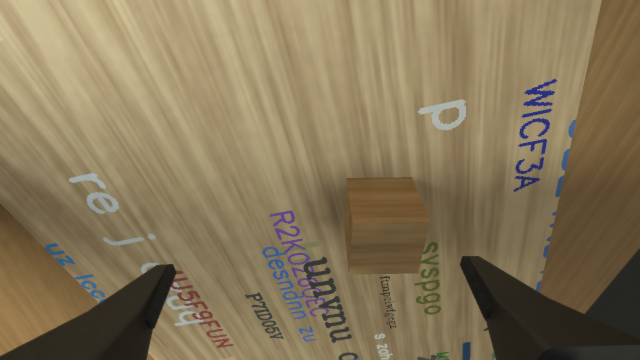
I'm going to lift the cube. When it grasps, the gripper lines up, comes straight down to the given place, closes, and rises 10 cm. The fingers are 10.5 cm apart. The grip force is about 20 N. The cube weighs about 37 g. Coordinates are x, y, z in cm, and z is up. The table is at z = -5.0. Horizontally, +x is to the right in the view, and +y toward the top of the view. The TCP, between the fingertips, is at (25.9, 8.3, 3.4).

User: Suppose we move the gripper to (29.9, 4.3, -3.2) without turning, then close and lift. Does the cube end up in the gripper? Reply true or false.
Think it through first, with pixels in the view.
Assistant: Open fingertips: (295, 225) and (472, 221)
Their height above the table: 1.8 cm
Way in: clear.
The fingers overlap it by 2.1 cm from their tips.
Width at the pads: 3.9 cm
Once gripped, the pads press on it head-on.
Weight: about 37 g
Center of mass: (381, 224), 0.1 cm horizontally from the middle of where it's gripped
The pads can hold that.
Answer: true

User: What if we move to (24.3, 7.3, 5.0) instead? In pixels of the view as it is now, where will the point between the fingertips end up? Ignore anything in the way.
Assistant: (273, 321)

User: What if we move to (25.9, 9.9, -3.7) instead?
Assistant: (315, 135)

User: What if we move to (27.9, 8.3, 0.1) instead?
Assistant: (362, 206)

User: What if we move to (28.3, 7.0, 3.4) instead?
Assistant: (379, 285)

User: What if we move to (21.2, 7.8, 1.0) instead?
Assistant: (208, 230)

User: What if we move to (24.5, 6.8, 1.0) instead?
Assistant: (285, 246)

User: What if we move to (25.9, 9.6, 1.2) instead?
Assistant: (317, 200)
